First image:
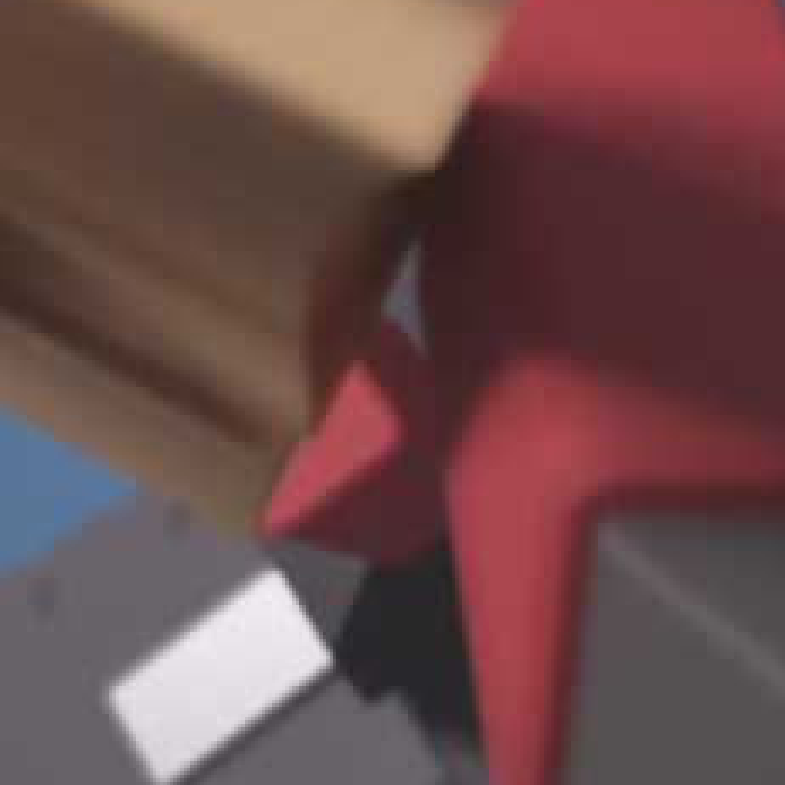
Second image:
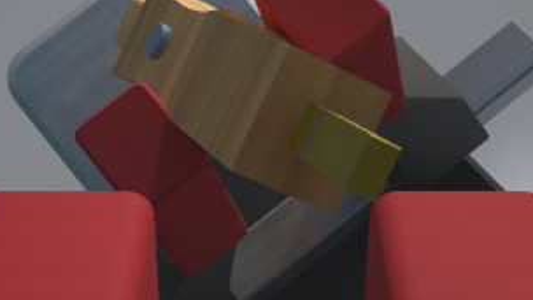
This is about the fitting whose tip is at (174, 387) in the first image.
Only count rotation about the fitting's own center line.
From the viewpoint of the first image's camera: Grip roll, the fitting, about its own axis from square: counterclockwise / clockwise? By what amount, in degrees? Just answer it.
clockwise, 28 deg

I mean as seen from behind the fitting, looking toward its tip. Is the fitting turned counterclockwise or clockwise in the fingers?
clockwise

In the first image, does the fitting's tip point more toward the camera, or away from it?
away

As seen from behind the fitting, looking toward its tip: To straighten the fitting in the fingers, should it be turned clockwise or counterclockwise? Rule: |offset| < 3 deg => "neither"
counterclockwise
